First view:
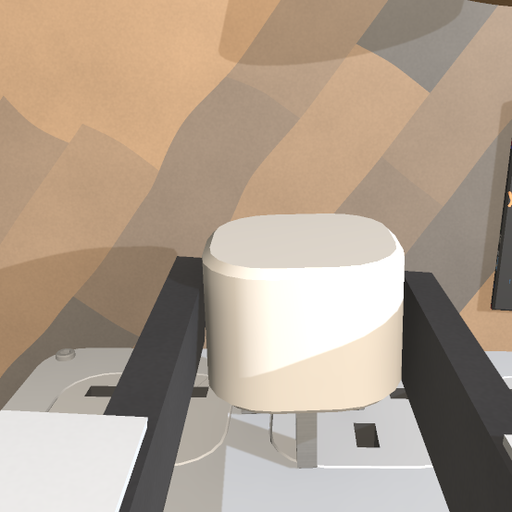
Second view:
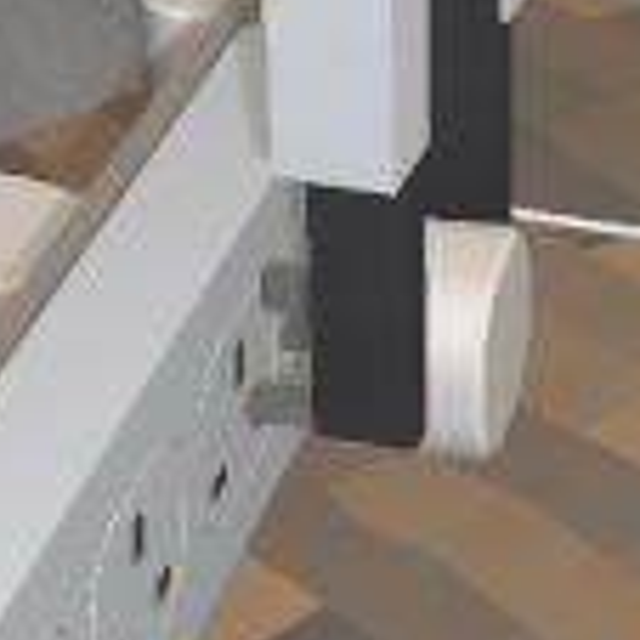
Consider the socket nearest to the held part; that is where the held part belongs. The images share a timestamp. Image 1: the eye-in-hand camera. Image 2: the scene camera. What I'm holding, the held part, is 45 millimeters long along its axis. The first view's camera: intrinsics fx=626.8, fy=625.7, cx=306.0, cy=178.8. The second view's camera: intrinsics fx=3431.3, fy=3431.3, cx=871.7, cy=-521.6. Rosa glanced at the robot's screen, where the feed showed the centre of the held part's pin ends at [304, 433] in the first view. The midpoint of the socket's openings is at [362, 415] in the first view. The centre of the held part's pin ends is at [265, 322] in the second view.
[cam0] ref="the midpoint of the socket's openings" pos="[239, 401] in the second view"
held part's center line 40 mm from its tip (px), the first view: [302, 260]
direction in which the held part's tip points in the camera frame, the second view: [-0.99, -0.06, 0.11]
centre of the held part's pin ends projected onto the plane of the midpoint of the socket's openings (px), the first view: [304, 435]
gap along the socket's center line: 0.5 mm
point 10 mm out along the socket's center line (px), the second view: [293, 408]

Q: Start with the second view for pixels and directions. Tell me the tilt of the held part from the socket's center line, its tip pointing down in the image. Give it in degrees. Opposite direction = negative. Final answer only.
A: 2

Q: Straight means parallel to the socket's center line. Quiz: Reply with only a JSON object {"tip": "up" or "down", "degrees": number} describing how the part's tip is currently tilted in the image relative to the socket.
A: {"tip": "down", "degrees": 2}

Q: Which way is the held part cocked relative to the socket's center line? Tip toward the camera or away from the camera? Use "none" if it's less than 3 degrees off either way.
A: none
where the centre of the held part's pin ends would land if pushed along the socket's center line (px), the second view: [263, 321]

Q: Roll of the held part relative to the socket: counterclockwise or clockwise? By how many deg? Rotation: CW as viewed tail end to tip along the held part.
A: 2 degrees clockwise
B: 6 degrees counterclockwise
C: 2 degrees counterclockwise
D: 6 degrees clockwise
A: C

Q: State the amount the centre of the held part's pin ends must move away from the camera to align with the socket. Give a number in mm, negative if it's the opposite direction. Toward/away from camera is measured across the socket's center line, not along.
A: -6.5

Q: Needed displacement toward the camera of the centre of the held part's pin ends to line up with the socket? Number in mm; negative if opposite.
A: 6.5
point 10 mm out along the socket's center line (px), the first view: [364, 375]

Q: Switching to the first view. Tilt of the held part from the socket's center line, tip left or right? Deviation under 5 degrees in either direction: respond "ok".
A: ok
